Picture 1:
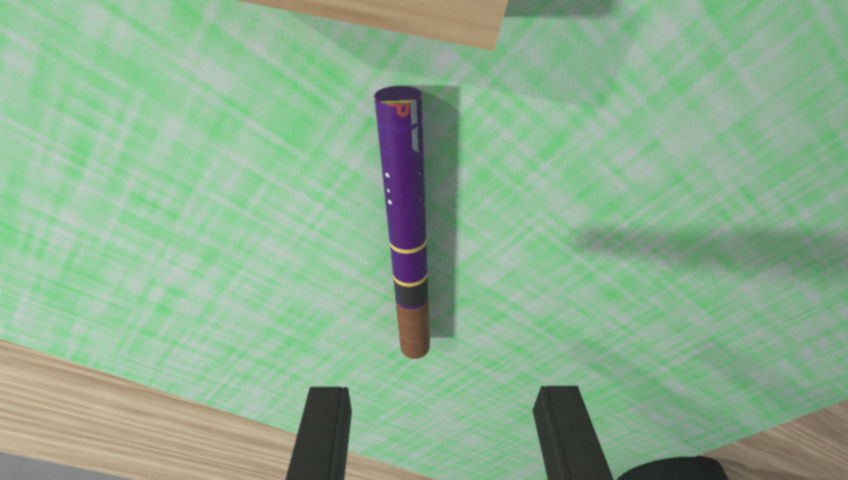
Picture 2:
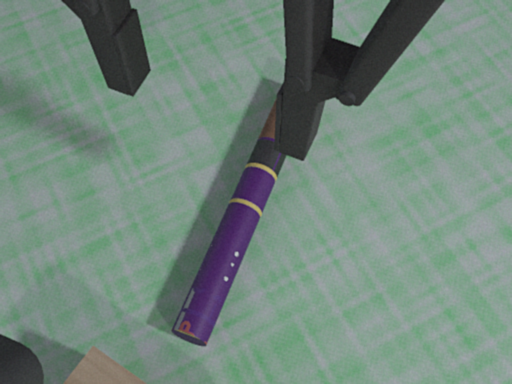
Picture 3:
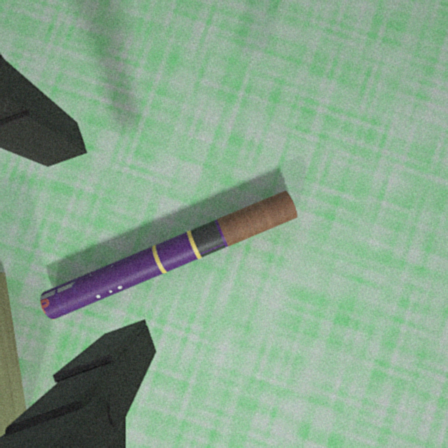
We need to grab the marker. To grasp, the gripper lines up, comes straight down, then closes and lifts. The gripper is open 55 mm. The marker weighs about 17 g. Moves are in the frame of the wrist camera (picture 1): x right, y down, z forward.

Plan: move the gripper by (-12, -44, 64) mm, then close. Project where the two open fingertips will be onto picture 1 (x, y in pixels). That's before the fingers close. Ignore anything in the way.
(348, 246) and (472, 246)

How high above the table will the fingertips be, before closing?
6 mm

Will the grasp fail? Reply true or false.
false

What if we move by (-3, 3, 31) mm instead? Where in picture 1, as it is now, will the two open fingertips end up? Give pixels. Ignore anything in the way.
(357, 376) and (506, 375)
